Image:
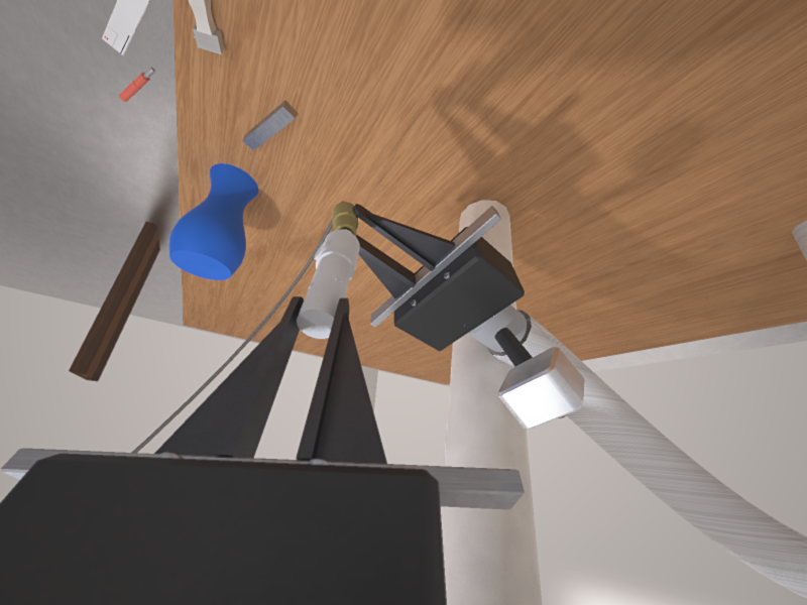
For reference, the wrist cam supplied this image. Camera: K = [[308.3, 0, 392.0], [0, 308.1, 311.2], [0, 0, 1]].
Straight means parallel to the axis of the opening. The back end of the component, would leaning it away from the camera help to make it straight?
Yes

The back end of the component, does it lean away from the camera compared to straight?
No

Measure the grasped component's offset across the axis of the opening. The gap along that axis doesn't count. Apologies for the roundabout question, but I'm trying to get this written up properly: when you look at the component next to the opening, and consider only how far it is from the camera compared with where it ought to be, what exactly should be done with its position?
Move it farther from the camera

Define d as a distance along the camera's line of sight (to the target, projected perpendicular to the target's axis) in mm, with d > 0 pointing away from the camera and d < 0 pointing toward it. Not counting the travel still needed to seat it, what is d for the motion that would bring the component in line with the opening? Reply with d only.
2.9

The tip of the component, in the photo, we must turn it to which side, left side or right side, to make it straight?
left

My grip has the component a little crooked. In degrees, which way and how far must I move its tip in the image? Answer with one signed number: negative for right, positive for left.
9°
